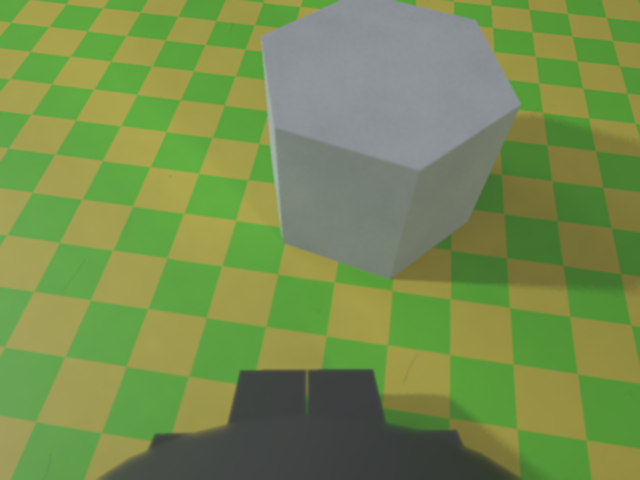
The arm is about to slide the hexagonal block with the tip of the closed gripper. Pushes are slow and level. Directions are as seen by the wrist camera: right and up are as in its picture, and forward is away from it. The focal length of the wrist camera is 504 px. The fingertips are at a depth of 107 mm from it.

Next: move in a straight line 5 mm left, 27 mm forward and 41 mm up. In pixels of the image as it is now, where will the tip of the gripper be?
(291, 200)

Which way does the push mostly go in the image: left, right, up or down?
up

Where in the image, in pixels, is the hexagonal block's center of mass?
(374, 137)

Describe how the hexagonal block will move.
It slides, and turns clockwise by about 10° (seen from above).
